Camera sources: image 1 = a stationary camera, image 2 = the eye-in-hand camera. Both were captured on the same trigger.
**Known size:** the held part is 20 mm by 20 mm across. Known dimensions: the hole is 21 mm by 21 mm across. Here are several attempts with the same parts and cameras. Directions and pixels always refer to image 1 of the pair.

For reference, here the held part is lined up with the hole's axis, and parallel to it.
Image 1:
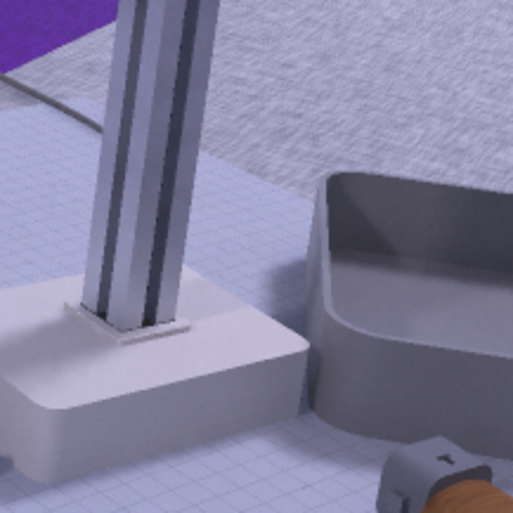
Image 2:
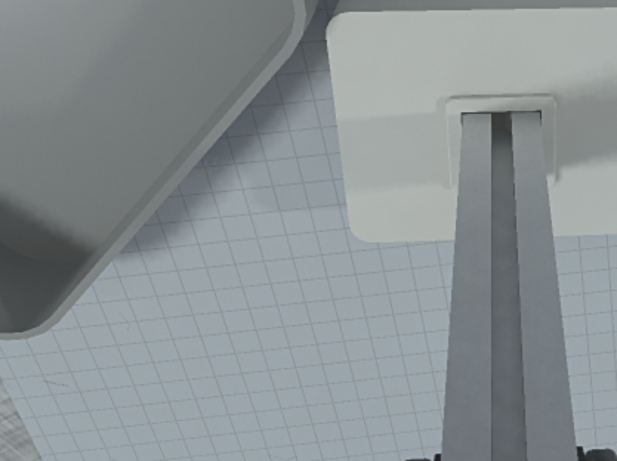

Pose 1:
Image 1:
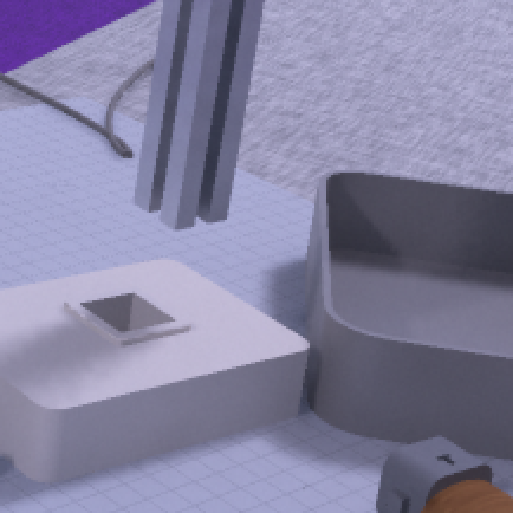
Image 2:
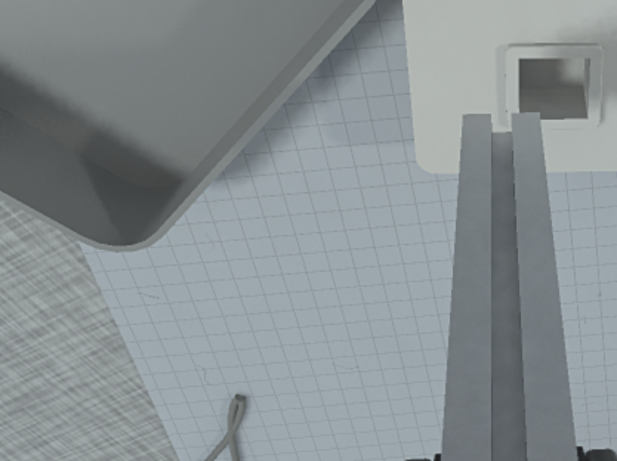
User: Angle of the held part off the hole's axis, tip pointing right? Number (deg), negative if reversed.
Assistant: -1.0

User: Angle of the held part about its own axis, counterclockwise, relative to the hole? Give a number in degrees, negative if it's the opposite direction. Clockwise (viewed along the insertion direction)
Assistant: 0.0

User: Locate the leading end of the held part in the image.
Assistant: (179, 211)

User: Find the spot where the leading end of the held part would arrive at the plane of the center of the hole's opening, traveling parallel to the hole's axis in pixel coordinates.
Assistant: (166, 303)

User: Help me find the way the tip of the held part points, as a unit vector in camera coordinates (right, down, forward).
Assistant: [-0.11, 0.92, 0.36]

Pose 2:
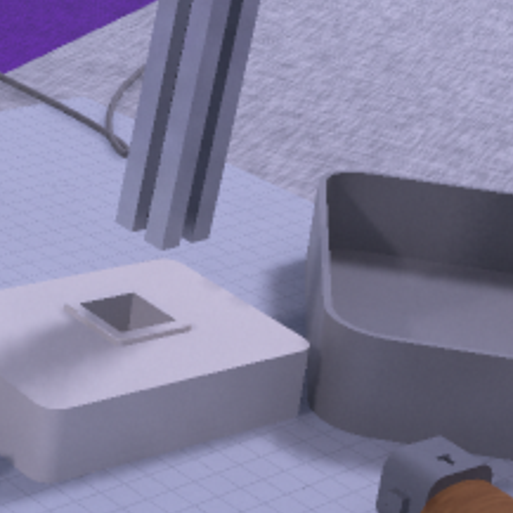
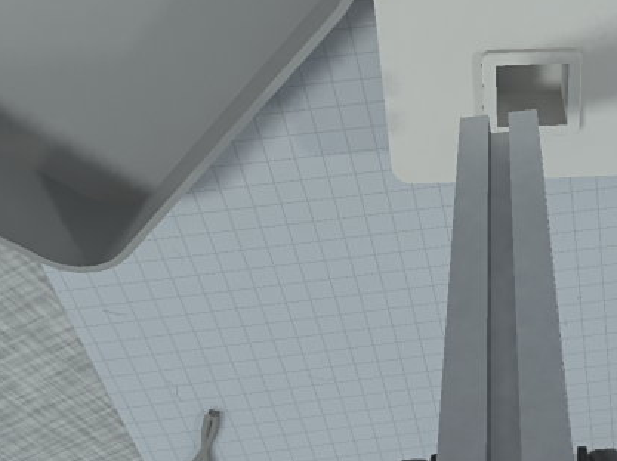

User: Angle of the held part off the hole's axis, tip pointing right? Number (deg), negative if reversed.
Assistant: -3.5

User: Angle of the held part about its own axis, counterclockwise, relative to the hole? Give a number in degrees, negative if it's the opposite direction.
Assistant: 5.8

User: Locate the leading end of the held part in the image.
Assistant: (161, 230)

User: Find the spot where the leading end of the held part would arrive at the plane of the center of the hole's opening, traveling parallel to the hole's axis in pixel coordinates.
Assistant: (151, 306)

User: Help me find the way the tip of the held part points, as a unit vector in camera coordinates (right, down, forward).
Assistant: [-0.16, 0.92, 0.35]
